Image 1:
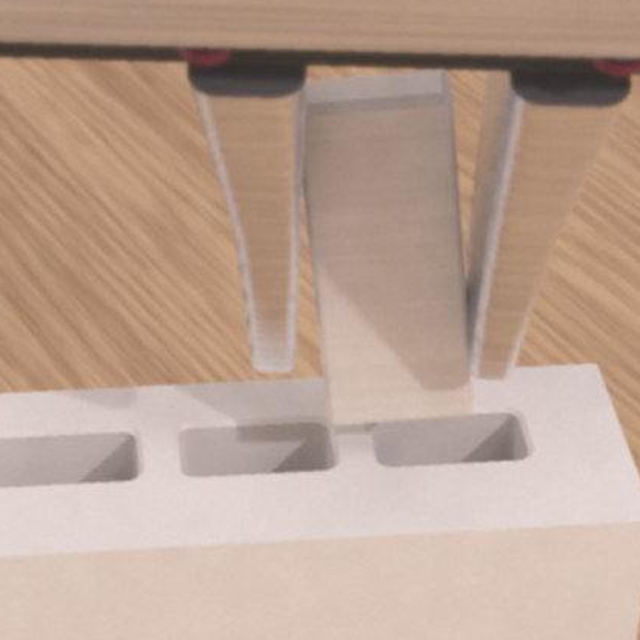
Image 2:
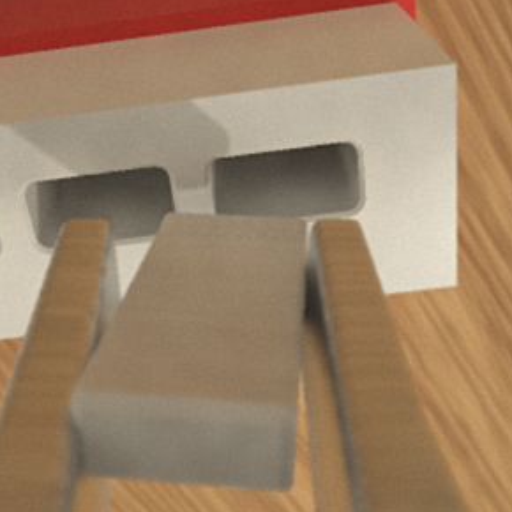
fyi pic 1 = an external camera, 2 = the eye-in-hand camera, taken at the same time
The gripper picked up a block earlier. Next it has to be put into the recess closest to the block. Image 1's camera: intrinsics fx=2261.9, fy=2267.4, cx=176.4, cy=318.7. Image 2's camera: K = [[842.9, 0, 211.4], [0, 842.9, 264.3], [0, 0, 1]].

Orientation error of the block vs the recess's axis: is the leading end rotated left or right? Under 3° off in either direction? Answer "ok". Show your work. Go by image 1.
Leading end at (400, 407)
30 mm back along its center line: (378, 151)
If it were straight, that would be at (418, 162)
The difference has a component of 41.1 px left
At about 10.37 px/mm, that's 41.1 / 10.37 = 4.0 mm
Its rear end leans asin(4.0 / 30) = 8° that way, so its leading end points right
So: right
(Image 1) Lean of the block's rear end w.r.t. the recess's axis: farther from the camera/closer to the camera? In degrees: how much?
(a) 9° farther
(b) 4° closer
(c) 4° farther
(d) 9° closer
c
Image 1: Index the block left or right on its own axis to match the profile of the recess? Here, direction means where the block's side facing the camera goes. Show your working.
Across its leading end, its midline runs from (337, 411) to (463, 403)
Matched to the recess, that would run from (338, 416) to (462, 398)
So it's rolled about 8° left
So: right
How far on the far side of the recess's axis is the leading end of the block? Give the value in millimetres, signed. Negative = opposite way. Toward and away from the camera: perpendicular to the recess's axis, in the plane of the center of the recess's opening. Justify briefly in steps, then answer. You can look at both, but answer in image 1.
Image 1: leading end at (400, 407), recess at (448, 435)
Image 2: leading end at (236, 243), recess at (285, 186)
Let g be the gap along the axis, d the offset away from image 1's camera, and s the offset to the right in image 1
s ≈ -5.2 mm
In image 1 it looks 2.5 mm out along the axis: 0.78 g + 0.63 d + 0.01 s = 2.5
In image 2 it looks 4.8 mm out along the axis: 0.39 g - 0.88 d + 0.27 s = 4.8
Solving: g = 6.6 mm, d = -4.1 mm
So: -4.1
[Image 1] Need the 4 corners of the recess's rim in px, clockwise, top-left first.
(367, 415), (516, 407), (532, 456), (378, 464)
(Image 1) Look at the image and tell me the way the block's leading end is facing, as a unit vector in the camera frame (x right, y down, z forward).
[0.12, 0.85, 0.51]
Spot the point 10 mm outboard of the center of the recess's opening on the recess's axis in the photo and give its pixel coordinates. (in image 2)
(293, 225)
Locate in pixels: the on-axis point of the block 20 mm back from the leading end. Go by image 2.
(212, 331)
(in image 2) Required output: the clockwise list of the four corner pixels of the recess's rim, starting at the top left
(206, 161), (357, 141), (361, 211), (216, 229)
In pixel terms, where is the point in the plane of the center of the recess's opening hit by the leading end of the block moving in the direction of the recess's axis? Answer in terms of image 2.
(234, 217)
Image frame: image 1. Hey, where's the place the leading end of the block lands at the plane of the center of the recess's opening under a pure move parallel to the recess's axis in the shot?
(397, 456)
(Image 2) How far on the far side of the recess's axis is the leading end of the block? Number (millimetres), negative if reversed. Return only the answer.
2.9
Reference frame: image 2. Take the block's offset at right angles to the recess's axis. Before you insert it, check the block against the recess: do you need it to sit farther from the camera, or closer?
Closer
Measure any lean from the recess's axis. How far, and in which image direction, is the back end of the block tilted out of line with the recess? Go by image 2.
7° to the left
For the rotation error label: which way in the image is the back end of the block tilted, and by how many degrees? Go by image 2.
Left, 7°
